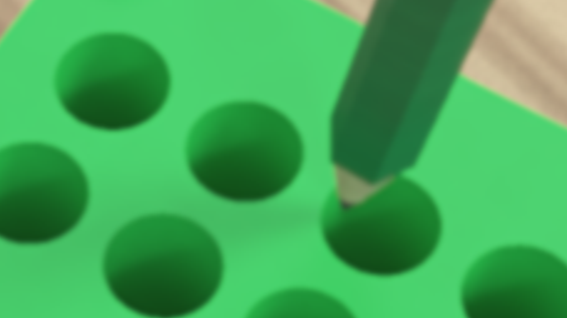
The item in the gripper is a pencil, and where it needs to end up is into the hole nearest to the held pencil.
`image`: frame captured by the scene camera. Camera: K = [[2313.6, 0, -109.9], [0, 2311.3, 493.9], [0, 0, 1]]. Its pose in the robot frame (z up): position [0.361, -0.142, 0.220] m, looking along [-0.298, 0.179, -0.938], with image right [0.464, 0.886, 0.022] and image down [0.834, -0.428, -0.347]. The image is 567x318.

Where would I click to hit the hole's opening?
[381, 223]
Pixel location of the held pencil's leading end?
[345, 205]
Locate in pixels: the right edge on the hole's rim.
[441, 237]
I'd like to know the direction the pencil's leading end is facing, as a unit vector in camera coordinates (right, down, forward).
[0.00, 0.32, 0.95]
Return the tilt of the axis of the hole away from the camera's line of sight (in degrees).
31 deg
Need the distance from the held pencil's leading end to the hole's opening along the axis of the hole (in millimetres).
1 mm
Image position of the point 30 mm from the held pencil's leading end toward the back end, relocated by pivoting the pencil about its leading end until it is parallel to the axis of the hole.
[395, 6]
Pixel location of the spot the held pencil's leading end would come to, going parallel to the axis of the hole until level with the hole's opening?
[343, 211]
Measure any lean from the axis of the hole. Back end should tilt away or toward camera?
away
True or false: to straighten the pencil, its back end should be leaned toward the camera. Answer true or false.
false
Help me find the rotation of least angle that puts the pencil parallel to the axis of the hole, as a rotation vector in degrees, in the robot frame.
[1, -5, 0]
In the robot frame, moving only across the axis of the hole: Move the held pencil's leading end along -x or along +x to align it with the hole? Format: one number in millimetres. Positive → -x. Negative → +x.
-3
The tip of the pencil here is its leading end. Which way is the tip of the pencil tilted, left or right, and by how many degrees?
Left, 4 degrees
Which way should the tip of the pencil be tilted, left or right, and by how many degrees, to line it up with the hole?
Right, 4 degrees
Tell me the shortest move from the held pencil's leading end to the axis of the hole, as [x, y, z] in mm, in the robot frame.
[2.6, 2.3, 0.3]
